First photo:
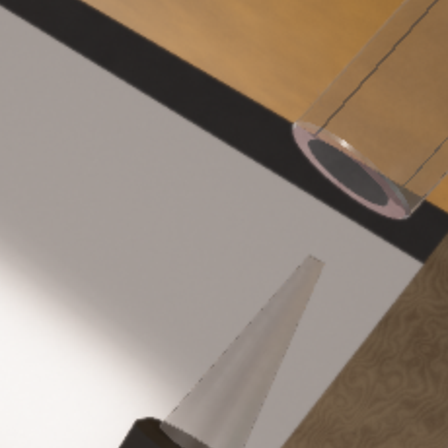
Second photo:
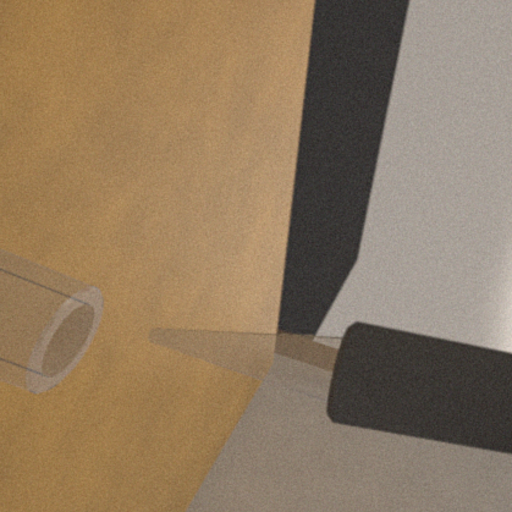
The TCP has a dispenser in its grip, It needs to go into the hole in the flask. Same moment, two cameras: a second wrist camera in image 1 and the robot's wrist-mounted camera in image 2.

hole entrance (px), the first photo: (347, 172)
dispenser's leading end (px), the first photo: (316, 259)
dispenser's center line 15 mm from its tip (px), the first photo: (246, 369)
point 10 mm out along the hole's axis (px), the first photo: (287, 239)
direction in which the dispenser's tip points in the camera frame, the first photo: [0.50, -0.85, -0.14]
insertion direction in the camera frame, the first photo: [0.66, -0.75, -0.06]
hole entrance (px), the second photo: (69, 340)
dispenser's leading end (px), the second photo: (151, 334)
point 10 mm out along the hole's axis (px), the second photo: (140, 368)
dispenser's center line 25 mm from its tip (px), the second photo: (330, 368)
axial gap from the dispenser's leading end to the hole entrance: 9.1 mm
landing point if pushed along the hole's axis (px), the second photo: (86, 308)
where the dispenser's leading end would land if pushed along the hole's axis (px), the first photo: (370, 199)

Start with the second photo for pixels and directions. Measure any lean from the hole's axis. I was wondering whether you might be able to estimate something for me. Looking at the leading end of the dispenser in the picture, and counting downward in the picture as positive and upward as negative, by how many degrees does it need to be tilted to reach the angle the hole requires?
-12°

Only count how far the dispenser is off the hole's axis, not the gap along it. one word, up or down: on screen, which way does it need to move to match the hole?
down

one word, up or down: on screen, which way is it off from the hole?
up

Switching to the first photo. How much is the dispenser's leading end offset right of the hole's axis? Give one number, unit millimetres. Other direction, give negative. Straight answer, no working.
3.9

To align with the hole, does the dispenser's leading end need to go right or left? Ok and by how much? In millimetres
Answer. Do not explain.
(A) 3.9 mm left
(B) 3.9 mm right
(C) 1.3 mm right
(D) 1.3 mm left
A

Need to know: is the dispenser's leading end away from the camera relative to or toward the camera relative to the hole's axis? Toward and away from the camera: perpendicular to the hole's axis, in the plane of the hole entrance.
away

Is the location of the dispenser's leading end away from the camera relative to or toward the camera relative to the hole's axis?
away
